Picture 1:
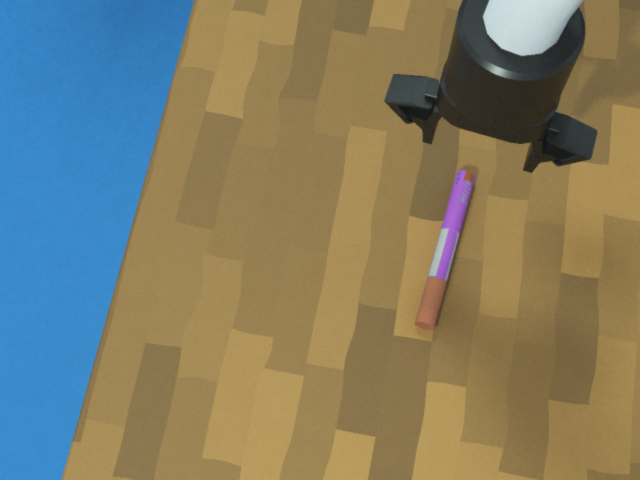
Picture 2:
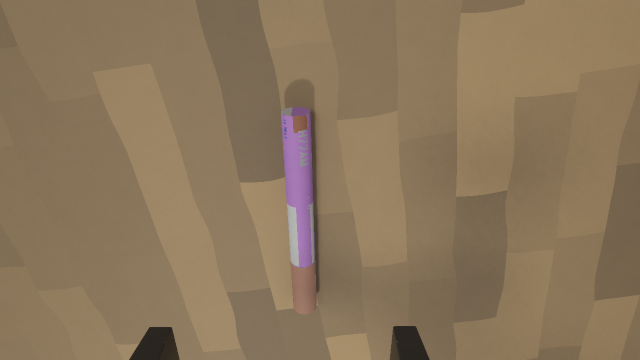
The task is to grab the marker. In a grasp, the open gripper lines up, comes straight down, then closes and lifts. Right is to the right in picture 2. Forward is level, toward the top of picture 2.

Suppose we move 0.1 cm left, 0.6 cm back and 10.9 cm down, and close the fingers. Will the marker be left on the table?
Yes

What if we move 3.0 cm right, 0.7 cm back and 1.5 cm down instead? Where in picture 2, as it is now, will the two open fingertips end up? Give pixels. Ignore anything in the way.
(278, 328) and (467, 328)

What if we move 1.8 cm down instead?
(193, 308) and (383, 307)
